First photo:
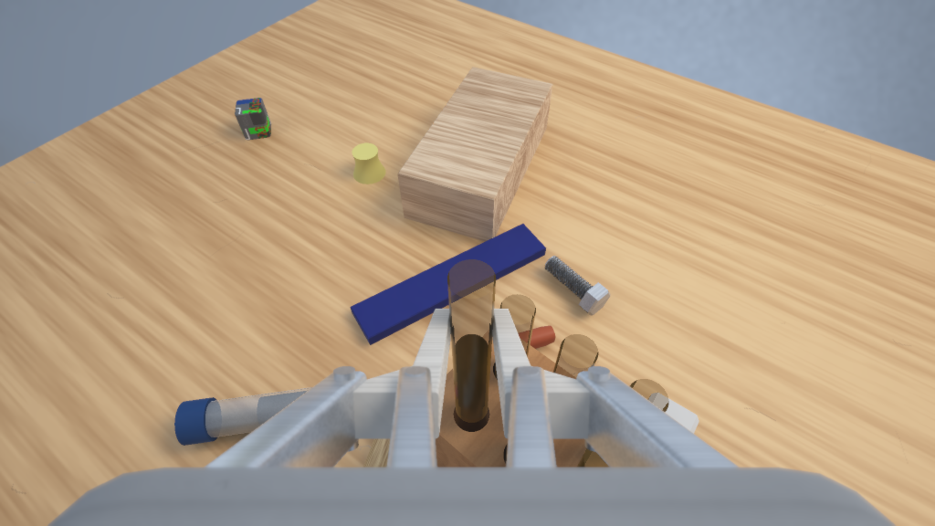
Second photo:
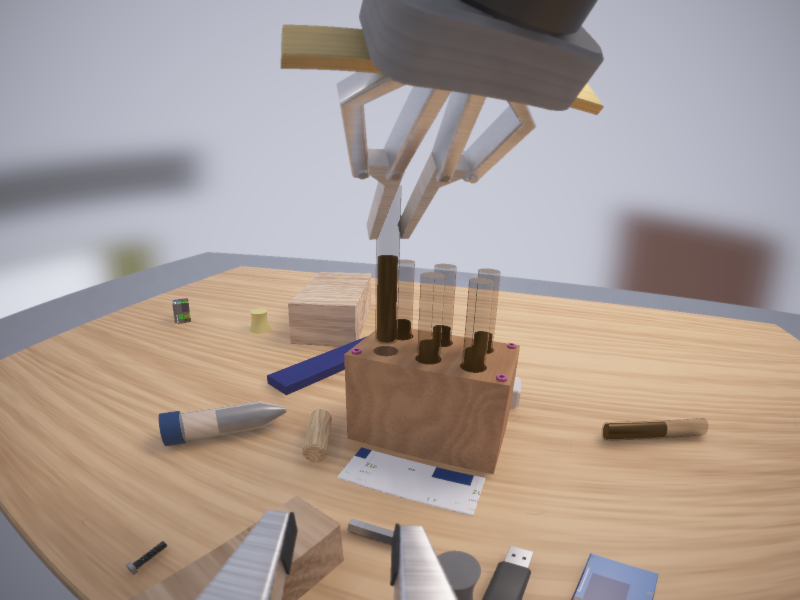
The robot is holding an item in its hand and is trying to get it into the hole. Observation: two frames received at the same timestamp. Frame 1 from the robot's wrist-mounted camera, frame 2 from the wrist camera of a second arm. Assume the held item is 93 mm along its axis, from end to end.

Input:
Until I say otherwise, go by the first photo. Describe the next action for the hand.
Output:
It's lined up and straight, so guide it straight in.

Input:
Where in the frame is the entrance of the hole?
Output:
(471, 413)

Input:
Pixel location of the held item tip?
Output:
(471, 407)

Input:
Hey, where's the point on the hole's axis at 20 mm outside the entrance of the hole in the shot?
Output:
(471, 395)

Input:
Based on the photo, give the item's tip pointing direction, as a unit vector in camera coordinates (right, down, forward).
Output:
[0.00, 0.62, 0.78]

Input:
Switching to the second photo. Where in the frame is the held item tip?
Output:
(386, 340)

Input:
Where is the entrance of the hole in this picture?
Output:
(385, 350)

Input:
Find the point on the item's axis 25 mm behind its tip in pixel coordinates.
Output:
(386, 301)

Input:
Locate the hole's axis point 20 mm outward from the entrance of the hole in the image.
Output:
(386, 320)

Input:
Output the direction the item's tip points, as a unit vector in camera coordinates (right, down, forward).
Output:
[-0.03, 0.96, 0.29]

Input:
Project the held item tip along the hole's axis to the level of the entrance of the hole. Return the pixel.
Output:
(386, 350)

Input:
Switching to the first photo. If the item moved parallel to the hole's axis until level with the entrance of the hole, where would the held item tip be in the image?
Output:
(471, 414)
